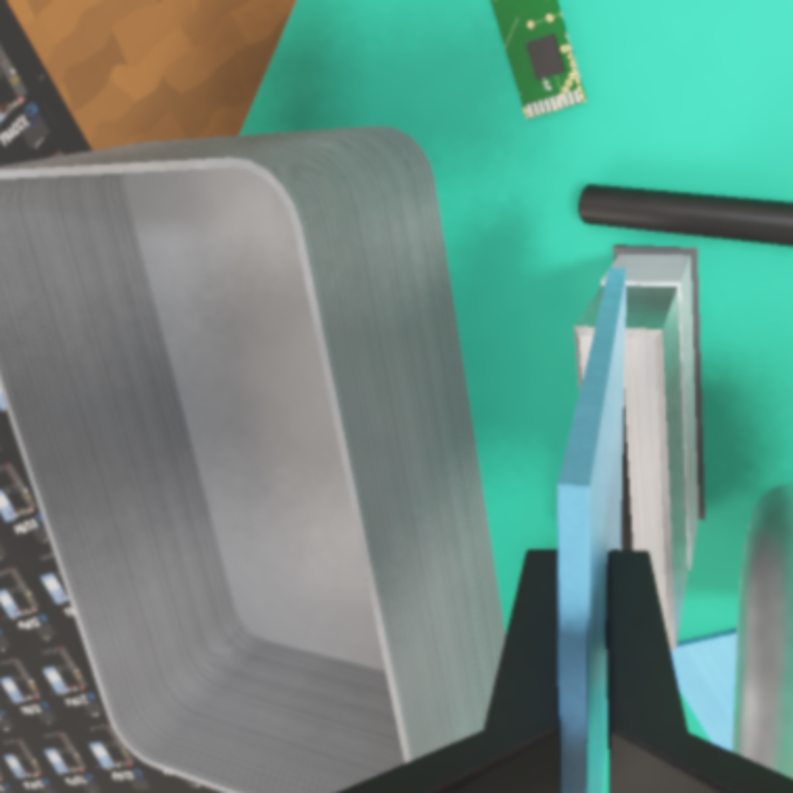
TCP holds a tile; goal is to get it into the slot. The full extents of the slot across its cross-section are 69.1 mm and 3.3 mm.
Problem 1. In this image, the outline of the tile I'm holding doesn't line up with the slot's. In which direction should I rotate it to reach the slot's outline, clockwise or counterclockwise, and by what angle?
Counterclockwise, 4°.
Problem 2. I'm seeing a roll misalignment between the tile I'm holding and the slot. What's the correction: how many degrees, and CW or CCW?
4° CCW
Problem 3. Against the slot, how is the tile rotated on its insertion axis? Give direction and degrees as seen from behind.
Clockwise 4°
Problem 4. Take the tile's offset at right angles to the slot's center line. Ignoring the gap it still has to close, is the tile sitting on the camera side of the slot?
Yes
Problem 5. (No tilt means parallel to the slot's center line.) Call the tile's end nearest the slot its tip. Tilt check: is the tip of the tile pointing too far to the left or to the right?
left
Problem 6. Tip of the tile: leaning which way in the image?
Left
